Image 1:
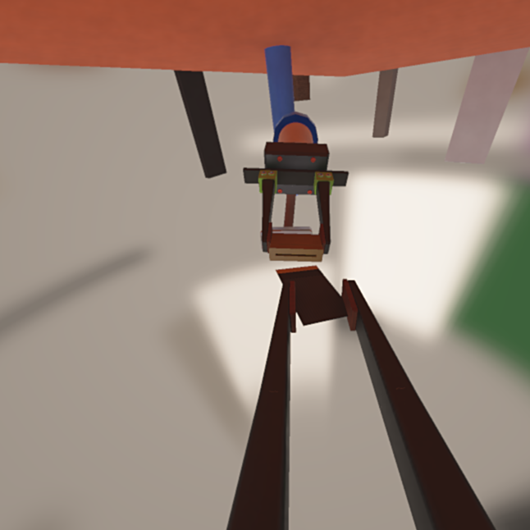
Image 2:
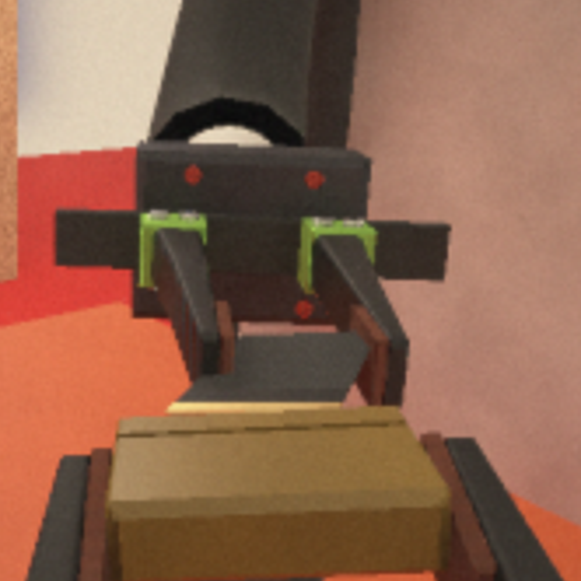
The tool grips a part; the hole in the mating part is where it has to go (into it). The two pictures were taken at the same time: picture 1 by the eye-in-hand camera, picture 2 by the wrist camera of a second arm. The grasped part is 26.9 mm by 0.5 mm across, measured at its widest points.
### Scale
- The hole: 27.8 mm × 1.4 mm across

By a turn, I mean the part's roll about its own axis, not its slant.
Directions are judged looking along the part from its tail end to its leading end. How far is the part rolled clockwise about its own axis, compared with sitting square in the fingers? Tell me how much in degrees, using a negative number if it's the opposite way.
11
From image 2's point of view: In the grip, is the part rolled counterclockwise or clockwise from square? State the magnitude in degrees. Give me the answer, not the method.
counterclockwise, 11°
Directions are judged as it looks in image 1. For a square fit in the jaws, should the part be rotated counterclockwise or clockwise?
counterclockwise
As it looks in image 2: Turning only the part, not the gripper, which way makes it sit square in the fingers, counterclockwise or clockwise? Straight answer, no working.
clockwise
